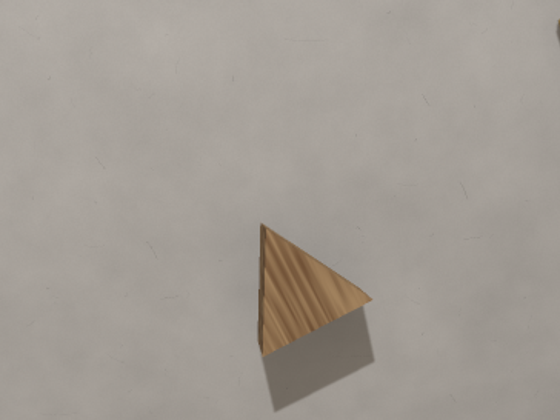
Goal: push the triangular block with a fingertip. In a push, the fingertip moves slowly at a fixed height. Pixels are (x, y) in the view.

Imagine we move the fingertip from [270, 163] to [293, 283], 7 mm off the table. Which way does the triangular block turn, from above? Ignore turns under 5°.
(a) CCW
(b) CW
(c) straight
a
